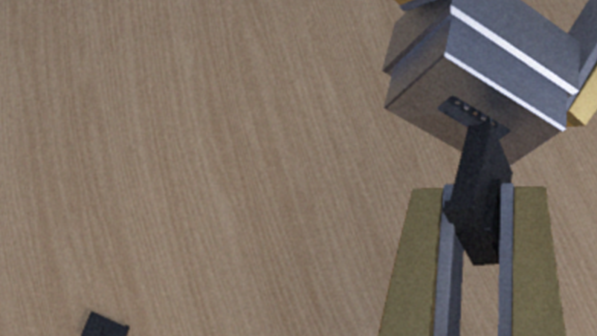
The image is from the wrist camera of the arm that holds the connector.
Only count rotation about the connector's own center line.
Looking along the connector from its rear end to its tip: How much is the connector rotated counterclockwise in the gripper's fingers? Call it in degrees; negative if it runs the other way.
14.1
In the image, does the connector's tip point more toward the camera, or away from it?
Away
